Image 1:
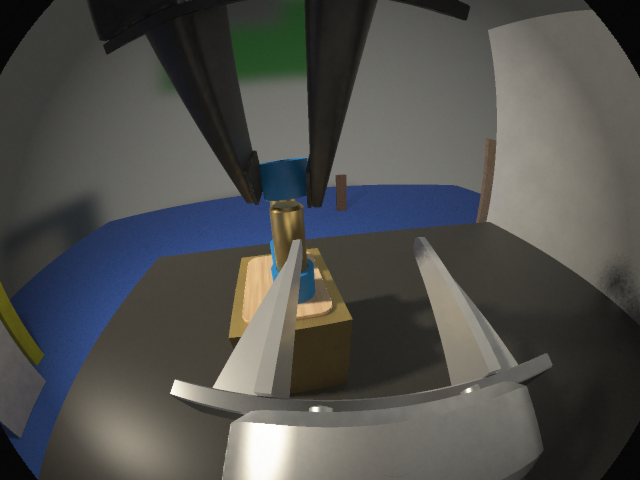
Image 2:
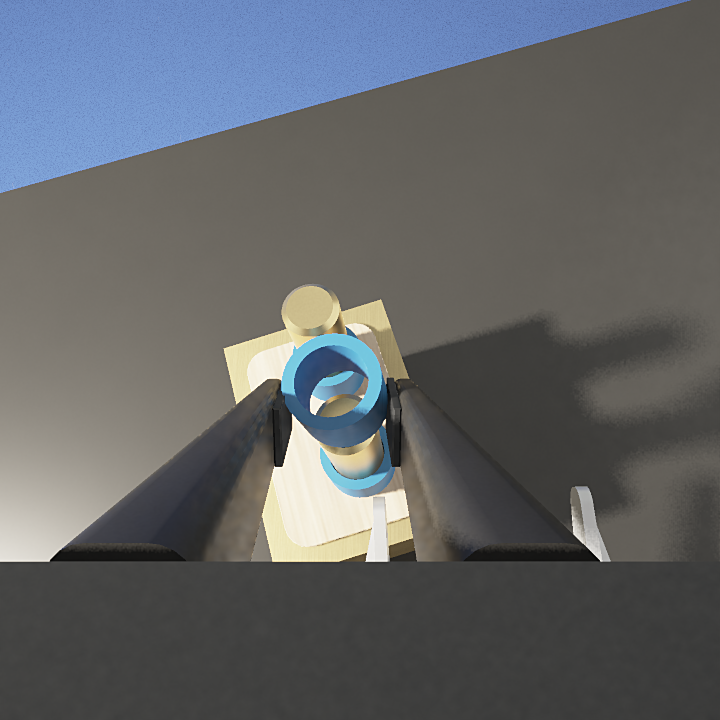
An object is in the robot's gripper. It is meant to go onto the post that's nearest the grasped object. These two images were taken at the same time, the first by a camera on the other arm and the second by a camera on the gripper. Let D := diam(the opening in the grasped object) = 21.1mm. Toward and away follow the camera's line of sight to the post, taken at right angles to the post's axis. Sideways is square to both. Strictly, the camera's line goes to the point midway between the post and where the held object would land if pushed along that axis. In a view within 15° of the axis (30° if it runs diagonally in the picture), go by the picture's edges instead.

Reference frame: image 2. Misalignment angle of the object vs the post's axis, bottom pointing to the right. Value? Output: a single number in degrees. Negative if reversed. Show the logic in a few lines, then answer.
Bottom at (343, 402)
20 mm back along its center line: (331, 381)
If it were straight, that would be at (335, 381)
The difference has a component of 3.6 px to the left
At about 3.61 px/mm, that's 3.6 / 3.61 = 1.0 mm
Its back end leans asin(1.0 / 20) = 3° that way, so its bottom points to the right
Final answer: 3
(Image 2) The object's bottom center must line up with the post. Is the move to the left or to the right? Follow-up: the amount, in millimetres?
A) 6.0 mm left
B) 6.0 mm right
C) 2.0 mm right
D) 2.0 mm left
D
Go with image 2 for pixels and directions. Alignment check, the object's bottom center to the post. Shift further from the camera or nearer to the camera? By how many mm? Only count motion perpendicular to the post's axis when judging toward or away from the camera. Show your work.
Image 2: bottom at (343, 402), post at (344, 422)
Image 1: bottom at (287, 194), post at (285, 204)
Let g be the gap along the axis, d the offset away from image 2's camera, and s the offset to the right in image 2
s ≈ 2.0 mm
In image 2 it looks 5.7 mm out along the axis: 0.29 g + 0.96 d - 0.02 s = 5.7
In image 1 it looks 5.6 mm out along the axis: 0.97 g + 0.24 d + 0.03 s = 5.6
Solving: g = 4.6 mm, d = 4.6 mm
Final answer: 4.6 mm nearer
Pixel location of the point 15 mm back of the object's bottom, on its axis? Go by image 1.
(284, 170)
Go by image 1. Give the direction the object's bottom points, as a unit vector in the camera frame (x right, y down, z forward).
[0.09, 0.90, 0.44]
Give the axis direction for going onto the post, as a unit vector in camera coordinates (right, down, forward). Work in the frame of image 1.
[0.04, 0.90, 0.44]
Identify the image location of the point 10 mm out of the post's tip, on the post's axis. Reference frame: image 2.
(340, 413)
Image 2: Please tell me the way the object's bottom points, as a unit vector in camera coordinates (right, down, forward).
[0.16, 0.35, 0.92]
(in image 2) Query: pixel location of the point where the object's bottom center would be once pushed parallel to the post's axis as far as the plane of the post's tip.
(345, 407)
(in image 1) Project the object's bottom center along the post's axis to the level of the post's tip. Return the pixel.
(288, 202)
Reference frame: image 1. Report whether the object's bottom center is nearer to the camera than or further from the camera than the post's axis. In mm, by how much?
4.8 mm further
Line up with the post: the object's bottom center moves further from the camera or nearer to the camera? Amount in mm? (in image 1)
4.8 mm nearer
